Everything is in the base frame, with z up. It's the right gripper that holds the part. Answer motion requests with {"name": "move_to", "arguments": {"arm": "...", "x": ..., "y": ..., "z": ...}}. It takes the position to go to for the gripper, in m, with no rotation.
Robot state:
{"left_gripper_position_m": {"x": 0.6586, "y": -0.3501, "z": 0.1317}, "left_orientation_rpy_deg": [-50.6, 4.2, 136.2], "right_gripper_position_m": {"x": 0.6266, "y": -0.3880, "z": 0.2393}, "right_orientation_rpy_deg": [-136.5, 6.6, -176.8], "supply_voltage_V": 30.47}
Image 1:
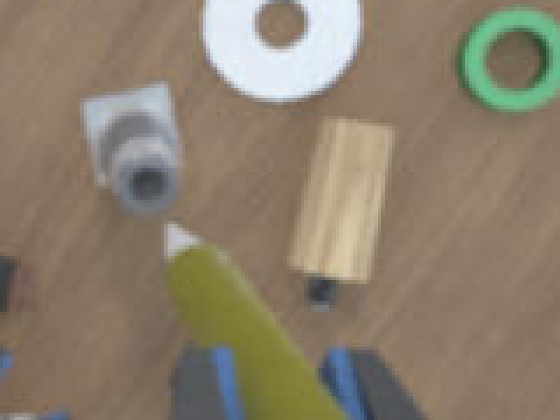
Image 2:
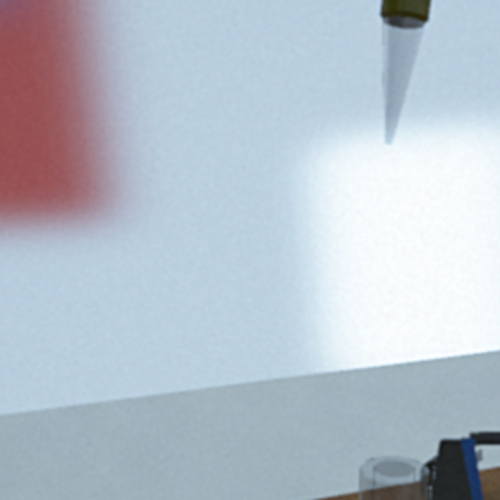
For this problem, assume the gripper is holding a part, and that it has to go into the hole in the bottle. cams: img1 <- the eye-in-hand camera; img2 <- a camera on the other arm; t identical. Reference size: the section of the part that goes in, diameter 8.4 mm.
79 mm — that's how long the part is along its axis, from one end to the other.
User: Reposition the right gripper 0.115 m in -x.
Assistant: {"name": "move_to", "arguments": {"arm": "right", "x": 0.5116, "y": -0.3880, "z": 0.2393}}

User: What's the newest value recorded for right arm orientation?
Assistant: [-136.5, 6.6, -176.8]
